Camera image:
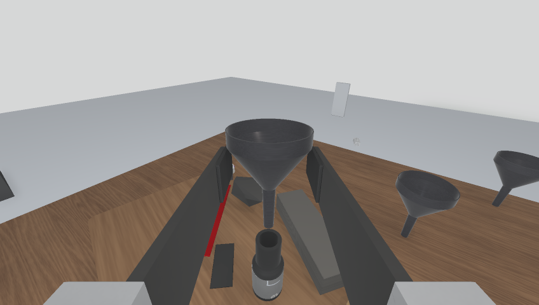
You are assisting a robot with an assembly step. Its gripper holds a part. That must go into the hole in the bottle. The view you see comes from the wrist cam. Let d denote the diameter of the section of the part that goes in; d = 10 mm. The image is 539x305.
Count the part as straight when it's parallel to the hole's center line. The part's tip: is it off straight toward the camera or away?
Toward, by 6°.

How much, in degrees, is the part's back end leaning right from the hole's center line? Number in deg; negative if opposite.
-1

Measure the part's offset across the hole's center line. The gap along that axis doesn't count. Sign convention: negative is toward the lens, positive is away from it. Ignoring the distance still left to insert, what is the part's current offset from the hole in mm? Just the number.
-2.3

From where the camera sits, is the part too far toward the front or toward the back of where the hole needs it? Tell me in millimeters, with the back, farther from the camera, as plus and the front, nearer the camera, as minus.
-2.3 mm

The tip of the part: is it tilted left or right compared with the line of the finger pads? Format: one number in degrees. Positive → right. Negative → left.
-1
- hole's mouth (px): [268, 239]
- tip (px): [268, 224]
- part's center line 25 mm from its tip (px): [268, 197]
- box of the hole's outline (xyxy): [258, 231, 278, 247]
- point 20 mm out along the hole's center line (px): [269, 221]
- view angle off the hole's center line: 40 degrees
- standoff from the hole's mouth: 19.0 mm
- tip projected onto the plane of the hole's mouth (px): [268, 241]
